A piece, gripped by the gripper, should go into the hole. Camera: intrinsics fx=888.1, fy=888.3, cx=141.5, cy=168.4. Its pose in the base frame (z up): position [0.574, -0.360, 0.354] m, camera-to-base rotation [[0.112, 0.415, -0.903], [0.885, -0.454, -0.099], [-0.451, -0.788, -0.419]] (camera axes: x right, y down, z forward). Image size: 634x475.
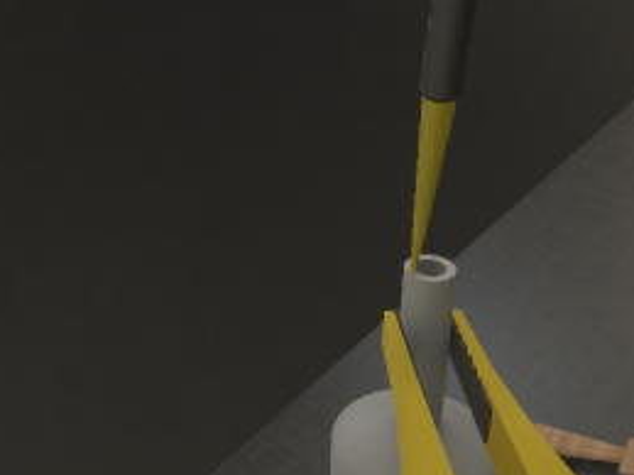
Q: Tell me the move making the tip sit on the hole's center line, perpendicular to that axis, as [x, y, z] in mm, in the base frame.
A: [-1.1, 3.5, -1.5]

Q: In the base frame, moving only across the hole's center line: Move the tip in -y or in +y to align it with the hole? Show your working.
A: Move right ≈ 3.0 mm, along [0.41, 0.84, -0.36]
Move away from the camera ≈ 2.5 mm, along [-0.91, 0.38, -0.16]
y: 3.0 × 0.84 + 2.5 × 0.38 = 3.5 mm
Answer: +y

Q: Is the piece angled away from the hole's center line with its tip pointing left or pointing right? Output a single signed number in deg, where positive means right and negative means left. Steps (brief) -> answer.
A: Tip at (413, 272)
50 mm back along its center line: (451, 18)
If it were straight, that would be at (431, 17)
The difference has a component of 20.1 px right
At about 6.29 px/mm, that's 20.1 / 6.29 = 3.2 mm
Its rear end leans asin(3.2 / 50) = 4° that way, so its tip points left
Answer: -4

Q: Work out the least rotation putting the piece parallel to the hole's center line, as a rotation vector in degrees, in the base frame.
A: [3, -1, 1]

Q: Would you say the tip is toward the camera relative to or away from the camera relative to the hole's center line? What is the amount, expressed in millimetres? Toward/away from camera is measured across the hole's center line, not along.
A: Toward, 2.5 mm

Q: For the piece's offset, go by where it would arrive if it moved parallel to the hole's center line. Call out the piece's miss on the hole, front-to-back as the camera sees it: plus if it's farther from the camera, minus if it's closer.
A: -2.5 mm

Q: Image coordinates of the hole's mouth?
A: (429, 267)

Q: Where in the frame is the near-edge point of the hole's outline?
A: (429, 276)

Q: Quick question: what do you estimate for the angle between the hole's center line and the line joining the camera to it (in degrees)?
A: 59 degrees

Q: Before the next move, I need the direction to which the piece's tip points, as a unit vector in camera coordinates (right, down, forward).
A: [0.01, 0.90, 0.44]

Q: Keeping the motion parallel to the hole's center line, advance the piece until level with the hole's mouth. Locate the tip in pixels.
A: (413, 272)
